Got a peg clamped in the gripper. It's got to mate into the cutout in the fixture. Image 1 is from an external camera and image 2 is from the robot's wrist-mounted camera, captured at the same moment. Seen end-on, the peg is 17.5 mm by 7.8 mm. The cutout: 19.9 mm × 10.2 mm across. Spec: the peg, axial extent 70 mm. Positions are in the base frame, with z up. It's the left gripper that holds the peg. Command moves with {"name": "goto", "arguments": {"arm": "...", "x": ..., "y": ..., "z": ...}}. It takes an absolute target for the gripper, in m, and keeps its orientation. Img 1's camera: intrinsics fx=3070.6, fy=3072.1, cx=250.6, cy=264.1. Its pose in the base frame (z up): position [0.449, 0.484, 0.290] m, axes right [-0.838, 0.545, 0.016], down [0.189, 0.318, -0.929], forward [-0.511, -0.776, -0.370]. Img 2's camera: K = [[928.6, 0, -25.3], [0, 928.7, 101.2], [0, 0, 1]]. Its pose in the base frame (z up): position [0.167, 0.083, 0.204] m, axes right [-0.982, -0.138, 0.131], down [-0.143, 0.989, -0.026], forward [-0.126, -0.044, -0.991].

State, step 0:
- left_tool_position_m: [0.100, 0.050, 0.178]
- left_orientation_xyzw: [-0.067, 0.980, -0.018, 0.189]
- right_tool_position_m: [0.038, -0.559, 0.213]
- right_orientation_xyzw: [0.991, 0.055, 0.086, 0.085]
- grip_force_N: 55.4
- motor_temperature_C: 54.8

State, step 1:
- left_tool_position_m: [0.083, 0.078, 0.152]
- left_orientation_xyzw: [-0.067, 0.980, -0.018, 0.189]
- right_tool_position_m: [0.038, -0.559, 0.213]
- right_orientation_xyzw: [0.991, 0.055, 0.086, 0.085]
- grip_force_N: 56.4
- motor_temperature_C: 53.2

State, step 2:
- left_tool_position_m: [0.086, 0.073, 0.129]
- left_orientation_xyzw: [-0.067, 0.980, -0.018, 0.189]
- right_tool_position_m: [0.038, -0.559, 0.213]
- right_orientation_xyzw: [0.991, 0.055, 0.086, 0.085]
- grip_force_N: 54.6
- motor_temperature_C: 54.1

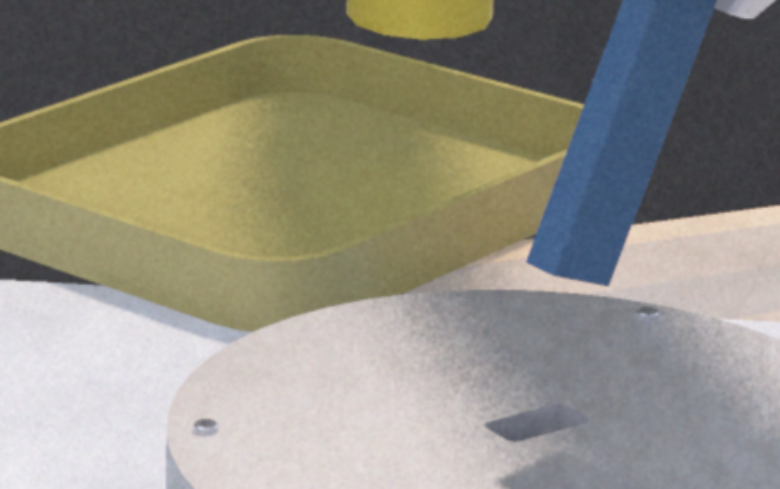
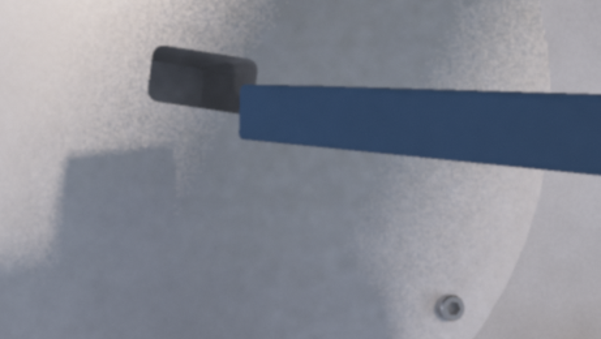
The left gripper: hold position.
{"name": "goto", "arguments": {"arm": "left", "x": 0.086, "y": 0.073, "z": 0.129}}
